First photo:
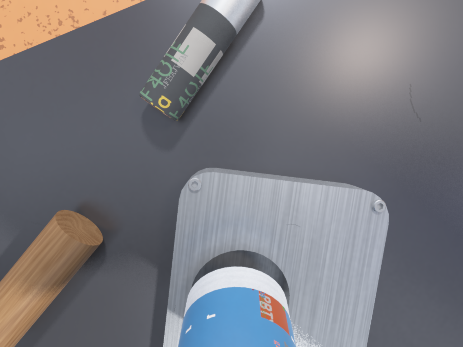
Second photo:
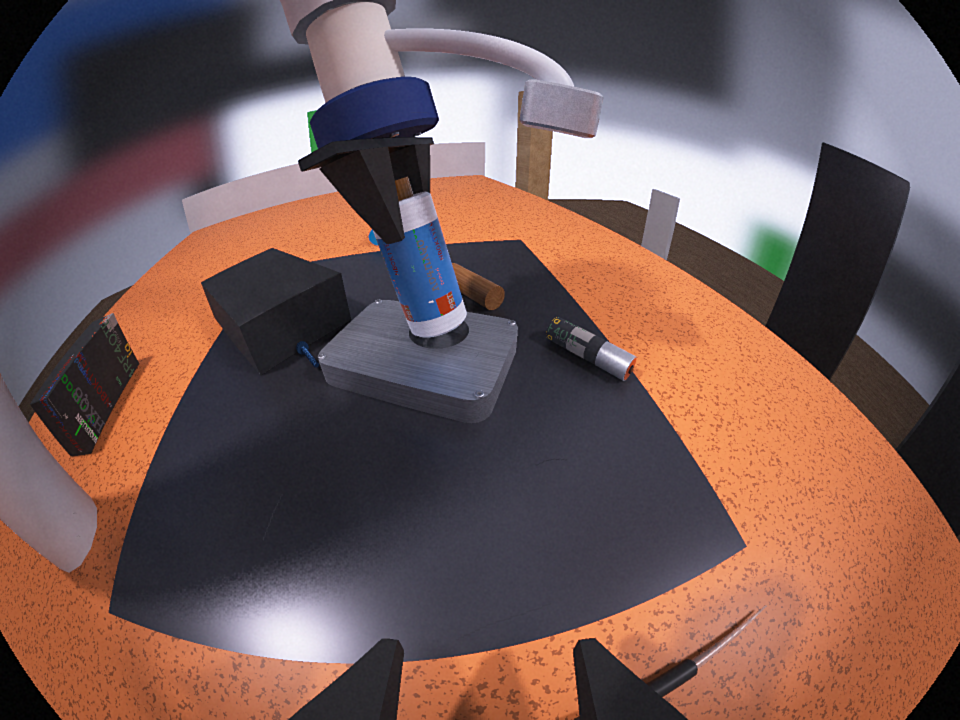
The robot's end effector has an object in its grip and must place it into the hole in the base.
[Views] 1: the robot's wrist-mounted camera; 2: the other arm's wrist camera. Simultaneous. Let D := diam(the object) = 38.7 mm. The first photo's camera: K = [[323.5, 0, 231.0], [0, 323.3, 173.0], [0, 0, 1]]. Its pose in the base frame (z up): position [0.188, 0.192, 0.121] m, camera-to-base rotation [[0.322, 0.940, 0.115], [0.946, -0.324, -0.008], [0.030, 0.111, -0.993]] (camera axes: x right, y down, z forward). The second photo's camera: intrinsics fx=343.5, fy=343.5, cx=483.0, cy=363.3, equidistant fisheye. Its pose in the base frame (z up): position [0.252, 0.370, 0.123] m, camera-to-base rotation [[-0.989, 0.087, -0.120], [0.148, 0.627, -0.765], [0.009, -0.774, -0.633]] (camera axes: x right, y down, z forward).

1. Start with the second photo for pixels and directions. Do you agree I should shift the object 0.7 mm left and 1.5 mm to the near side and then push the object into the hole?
No. Swing the object's tail end 13.6 degrees right and 7.2 degrees to the near side, pivoting on its leading end. Then make that move, and push it straight in.
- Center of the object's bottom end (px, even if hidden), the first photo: [236, 304]
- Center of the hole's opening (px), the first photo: [240, 298]
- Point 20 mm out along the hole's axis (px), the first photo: [243, 327]
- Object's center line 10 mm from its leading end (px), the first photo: [236, 324]
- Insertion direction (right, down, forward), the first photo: [-0.03, -0.11, 0.99]
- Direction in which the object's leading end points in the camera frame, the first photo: [0.01, -0.37, 0.93]
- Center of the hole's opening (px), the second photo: [438, 330]
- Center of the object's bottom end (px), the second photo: [439, 323]
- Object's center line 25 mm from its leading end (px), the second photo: [427, 289]
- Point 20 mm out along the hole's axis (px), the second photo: [436, 304]
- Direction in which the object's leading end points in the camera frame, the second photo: [0.24, 0.80, 0.55]
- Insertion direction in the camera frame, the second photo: [-0.01, 0.77, 0.63]
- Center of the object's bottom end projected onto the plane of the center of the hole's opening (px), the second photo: [439, 329]
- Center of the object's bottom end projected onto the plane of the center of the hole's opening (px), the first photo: [236, 298]
